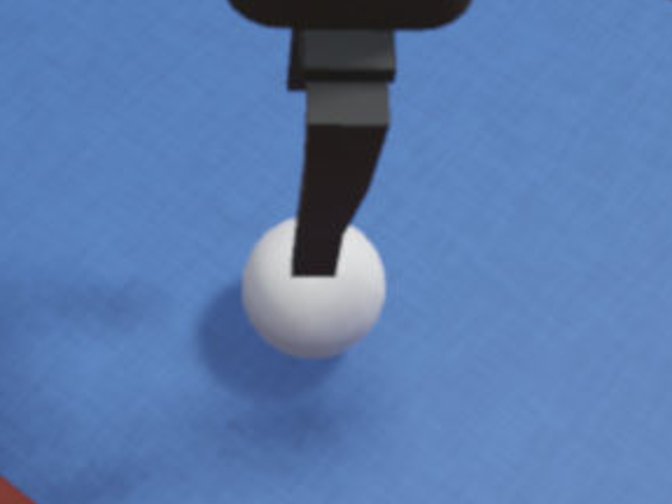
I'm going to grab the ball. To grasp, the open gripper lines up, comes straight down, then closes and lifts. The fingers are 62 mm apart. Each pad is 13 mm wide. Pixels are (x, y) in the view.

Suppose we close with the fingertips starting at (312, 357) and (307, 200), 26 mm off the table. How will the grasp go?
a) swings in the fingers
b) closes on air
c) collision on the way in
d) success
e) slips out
d
